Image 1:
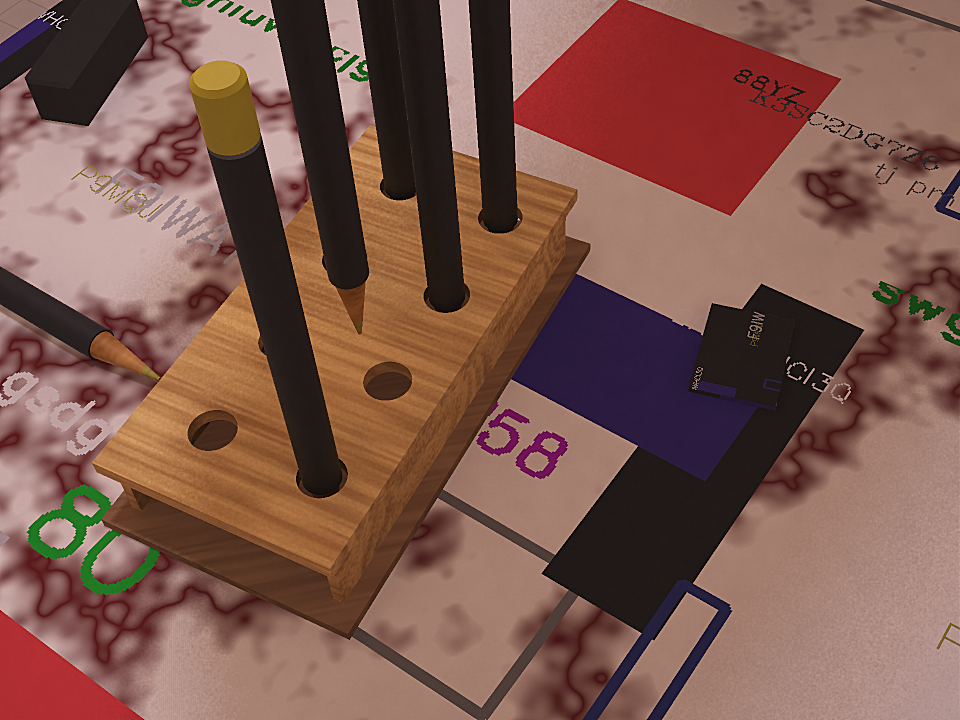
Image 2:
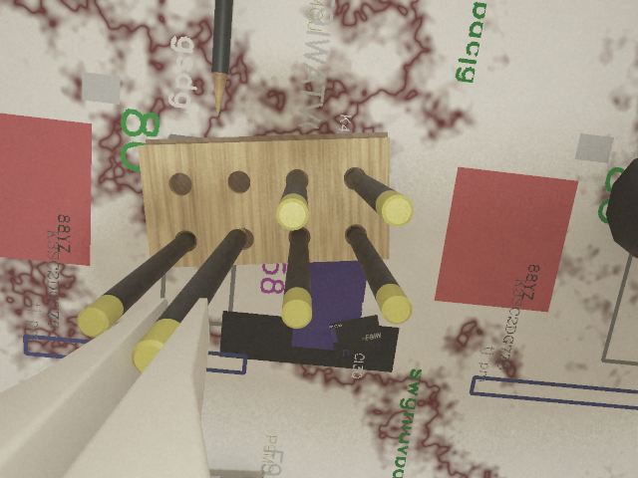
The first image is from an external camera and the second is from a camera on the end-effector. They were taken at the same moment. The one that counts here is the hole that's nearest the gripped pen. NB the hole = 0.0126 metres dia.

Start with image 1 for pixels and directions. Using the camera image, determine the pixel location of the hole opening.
[387, 380]

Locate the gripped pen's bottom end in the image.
[359, 332]

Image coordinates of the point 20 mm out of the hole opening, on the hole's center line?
[378, 330]

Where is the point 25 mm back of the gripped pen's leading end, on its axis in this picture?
[347, 268]

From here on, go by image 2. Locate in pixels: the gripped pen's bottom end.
[244, 228]

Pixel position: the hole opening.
[242, 239]

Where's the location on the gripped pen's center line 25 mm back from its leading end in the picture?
[236, 239]

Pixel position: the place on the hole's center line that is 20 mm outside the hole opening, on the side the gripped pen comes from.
[238, 247]

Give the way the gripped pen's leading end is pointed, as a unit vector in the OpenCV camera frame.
[0.00, -0.25, 0.97]

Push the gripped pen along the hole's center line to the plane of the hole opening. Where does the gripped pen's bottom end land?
[246, 224]

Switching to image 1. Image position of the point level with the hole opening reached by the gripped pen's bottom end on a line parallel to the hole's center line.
[365, 362]

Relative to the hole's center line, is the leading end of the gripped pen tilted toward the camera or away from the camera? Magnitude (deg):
Away, 3°

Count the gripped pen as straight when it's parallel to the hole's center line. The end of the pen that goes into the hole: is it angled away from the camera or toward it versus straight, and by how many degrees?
Away from the camera, 3°

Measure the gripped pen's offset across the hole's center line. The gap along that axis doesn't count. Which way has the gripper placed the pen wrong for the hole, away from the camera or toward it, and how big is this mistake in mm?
Away from the camera, 7.3 mm.

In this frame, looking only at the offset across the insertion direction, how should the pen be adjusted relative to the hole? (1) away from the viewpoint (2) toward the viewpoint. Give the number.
2
